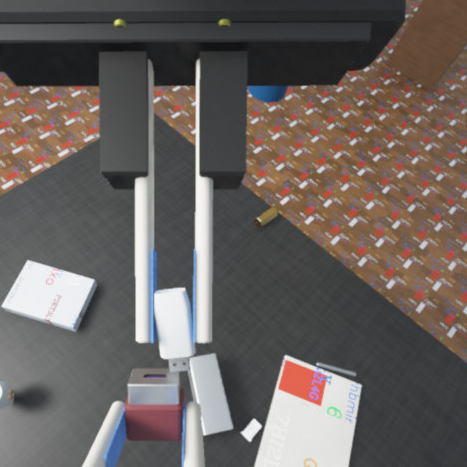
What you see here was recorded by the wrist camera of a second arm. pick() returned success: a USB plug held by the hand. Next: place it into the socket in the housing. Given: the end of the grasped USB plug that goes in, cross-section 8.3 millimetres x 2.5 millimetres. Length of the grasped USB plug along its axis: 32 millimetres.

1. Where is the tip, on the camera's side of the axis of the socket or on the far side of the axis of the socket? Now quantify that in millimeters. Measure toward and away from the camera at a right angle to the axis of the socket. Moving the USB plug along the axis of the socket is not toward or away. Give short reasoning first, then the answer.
Tip at (180, 370), socket at (154, 376)
Gap along the axis ≈ 0.6 mm
Pushed straight in, it lands at (180, 371)
Its miss has a component of 3.5 px away from the camera
Scale that way ≈ 1.23 px/mm
Offset = 3.5 / 1.23 = 2.8 mm
Answer: far side, 2.8 mm

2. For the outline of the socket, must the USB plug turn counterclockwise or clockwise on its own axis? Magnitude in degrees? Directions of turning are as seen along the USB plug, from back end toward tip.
counterclockwise, 1 degree

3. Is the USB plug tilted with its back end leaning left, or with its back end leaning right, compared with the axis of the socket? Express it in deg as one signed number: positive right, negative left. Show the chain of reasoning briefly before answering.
Tip at (180, 370)
30 mm back along its center line: (170, 296)
If it were straight, that would be at (179, 296)
The difference has a component of 9.2 px left
At about 2.73 px/mm, that's 9.2 / 2.73 = 3.4 mm
Its back end leans asin(3.4 / 30) = 7° that way, so its tip points right
Answer: -7

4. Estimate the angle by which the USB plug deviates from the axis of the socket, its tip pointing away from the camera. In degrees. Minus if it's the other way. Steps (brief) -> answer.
Tip at (180, 370)
30 mm back along its center line: (170, 296)
If it were straight, that would be at (179, 296)
The difference has a component of 0.1 px towards the camera
At about 0.67 px/mm, that's 0.1 / 0.67 = 0.1 mm
Its back end leans asin(0.1 / 30) = 0° that way
Answer: 0
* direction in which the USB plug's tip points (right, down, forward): [0.11, 0.95, 0.28]
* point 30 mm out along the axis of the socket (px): (152, 300)
